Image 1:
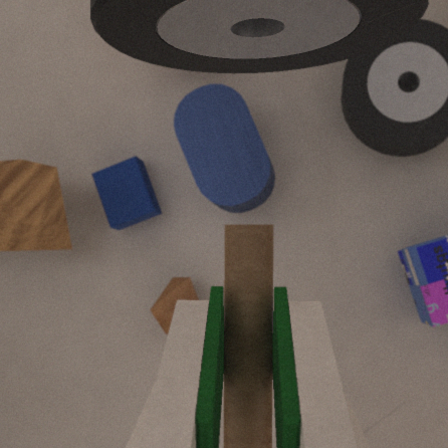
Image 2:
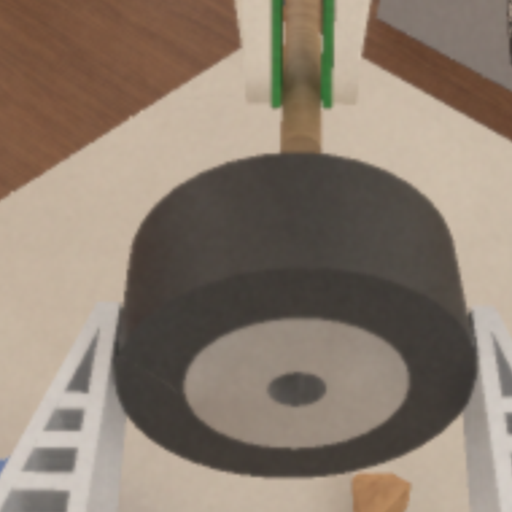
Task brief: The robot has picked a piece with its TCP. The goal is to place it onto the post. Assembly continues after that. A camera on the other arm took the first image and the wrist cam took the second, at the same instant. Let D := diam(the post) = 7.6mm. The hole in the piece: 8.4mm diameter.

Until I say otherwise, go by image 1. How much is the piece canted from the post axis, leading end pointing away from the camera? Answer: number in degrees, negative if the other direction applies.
-3

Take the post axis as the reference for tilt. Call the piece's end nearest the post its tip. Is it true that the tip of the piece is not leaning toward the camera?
No

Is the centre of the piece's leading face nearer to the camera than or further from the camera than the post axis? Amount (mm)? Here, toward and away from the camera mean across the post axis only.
Further, 0.6 mm

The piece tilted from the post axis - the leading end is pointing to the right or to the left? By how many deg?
Right, 2°

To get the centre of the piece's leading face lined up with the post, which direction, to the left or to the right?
Left

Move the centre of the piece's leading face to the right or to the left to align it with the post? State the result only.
Left
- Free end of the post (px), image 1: [249, 224]
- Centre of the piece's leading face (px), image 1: [257, 28]
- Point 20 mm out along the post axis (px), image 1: [249, 93]
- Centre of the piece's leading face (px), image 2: [292, 274]
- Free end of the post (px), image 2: [300, 153]
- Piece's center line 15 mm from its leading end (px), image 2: [295, 351]
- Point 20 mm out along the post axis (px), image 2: [300, 228]
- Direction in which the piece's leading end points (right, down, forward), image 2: [-0.03, -0.77, 0.64]
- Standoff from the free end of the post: 30.2 mm
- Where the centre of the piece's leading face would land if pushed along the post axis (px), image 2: [294, 155]
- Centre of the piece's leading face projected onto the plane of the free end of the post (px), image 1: [256, 224]

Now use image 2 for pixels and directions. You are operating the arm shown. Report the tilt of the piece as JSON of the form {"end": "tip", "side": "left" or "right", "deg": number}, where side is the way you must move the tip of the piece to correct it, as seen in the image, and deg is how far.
{"end": "tip", "side": "right", "deg": 2}

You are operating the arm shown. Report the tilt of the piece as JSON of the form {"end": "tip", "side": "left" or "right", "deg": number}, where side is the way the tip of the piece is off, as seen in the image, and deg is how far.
{"end": "tip", "side": "left", "deg": 2}
